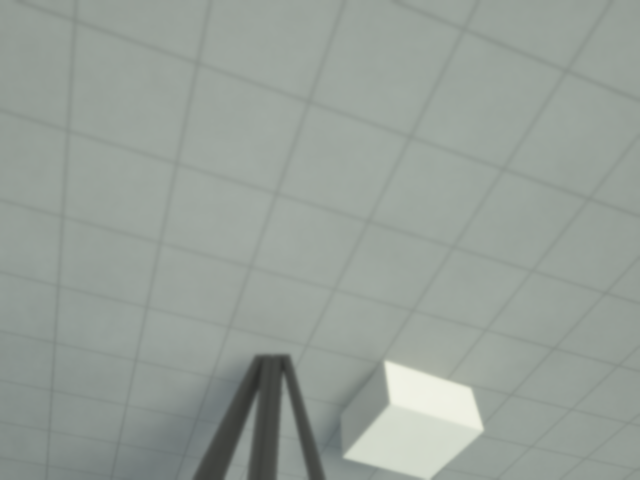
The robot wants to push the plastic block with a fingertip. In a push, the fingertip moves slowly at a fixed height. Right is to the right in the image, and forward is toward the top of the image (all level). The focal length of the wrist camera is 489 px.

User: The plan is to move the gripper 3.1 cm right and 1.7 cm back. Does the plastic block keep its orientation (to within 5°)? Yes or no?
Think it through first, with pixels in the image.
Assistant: The push goes from (273, 362) to (424, 415).
In the image, it goes mostly right.
The center of mass is at (407, 422).
The push's line passes above the center of mass.
Pushing right, above the center of mass, turns it clockwise.
Answer: No

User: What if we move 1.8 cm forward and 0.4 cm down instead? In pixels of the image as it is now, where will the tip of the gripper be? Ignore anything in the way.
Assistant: (269, 276)

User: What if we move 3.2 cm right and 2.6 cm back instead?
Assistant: (424, 439)

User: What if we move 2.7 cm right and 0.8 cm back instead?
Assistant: (407, 387)

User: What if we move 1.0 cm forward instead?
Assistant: (270, 323)
